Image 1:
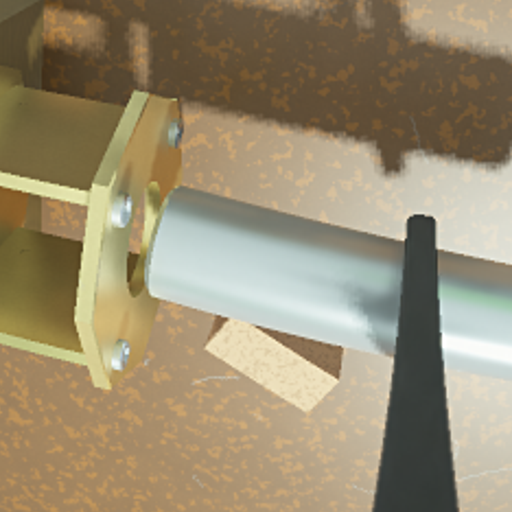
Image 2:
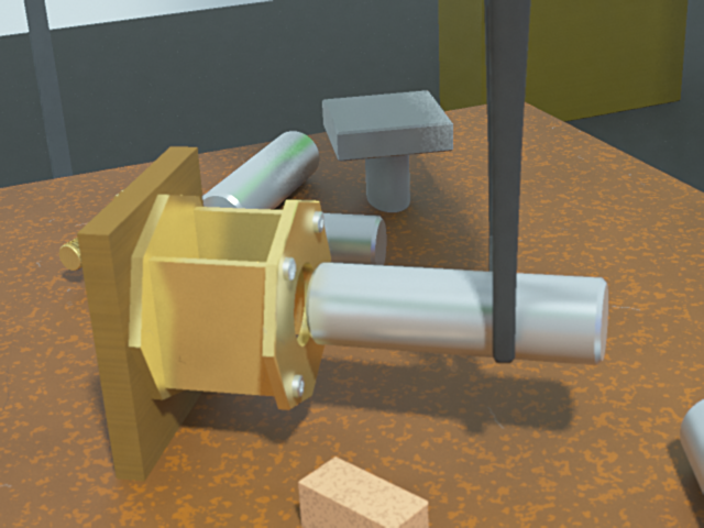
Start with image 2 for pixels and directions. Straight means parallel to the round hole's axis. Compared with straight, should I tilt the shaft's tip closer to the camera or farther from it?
Closer to the camera.

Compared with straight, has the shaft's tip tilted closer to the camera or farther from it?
Farther from the camera.

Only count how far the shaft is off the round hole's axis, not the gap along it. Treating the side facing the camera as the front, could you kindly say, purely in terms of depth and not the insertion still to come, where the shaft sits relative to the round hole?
Behind it
